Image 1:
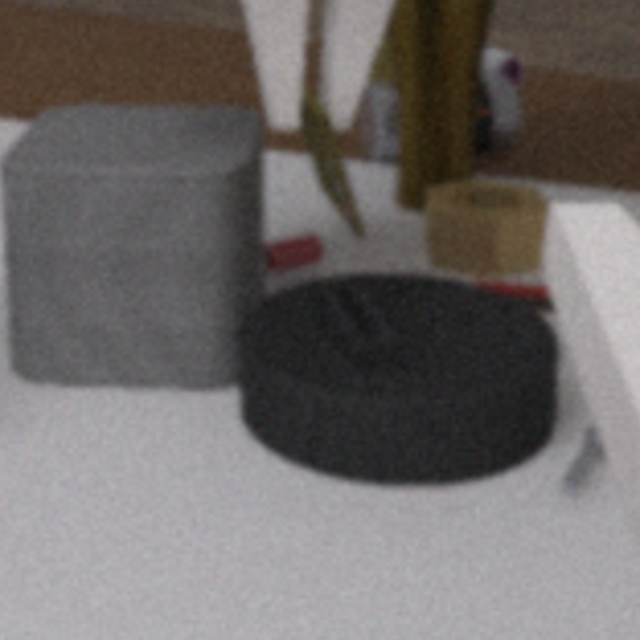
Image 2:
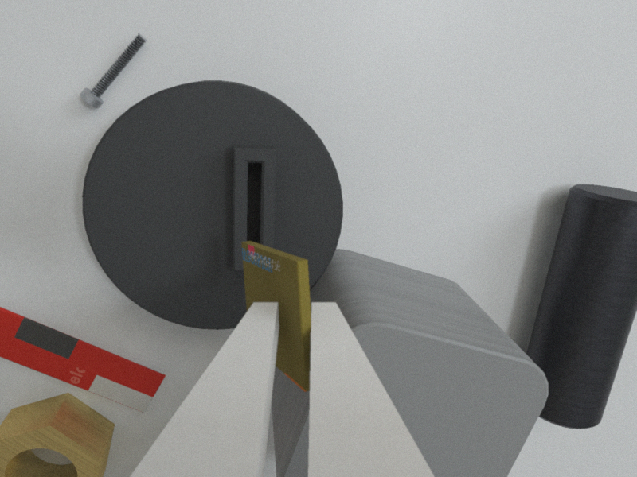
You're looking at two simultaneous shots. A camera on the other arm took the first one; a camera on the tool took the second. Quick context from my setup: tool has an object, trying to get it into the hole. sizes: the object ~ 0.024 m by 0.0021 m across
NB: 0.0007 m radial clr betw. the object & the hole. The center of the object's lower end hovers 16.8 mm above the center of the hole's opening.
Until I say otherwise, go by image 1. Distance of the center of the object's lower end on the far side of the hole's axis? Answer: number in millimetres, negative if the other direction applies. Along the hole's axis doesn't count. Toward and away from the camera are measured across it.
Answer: 14.4

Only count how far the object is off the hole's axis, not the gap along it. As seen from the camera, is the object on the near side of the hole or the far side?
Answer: far

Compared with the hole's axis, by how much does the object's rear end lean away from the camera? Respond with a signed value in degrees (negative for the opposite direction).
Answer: -16.4

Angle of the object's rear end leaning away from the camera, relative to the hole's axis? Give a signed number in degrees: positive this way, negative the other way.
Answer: -16.4

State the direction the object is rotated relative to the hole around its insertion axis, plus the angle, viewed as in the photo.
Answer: counterclockwise, 3.3°

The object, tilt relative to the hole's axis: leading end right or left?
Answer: Right
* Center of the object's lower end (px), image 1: (342, 211)
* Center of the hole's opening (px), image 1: (356, 309)
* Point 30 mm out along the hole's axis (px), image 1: (357, 173)
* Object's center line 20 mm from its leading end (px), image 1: (319, 136)
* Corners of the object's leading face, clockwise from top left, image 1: (320, 188), (328, 185), (366, 236), (357, 240)
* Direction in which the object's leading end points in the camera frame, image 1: [0.29, 0.86, 0.43]
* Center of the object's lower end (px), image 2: (249, 292)
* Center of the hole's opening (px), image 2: (254, 212)
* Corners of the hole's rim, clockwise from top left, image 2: (247, 162), (262, 163), (260, 259), (246, 259)
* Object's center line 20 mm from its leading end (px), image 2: (281, 311)
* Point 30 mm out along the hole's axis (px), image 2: (255, 251)
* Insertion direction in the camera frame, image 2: [-0.13, -0.31, 0.94]
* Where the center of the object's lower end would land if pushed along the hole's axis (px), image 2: (249, 266)
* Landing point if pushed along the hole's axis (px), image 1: (342, 283)

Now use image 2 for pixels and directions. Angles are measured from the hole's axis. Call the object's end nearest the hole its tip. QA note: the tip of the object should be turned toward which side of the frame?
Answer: Right

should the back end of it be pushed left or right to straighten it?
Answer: left
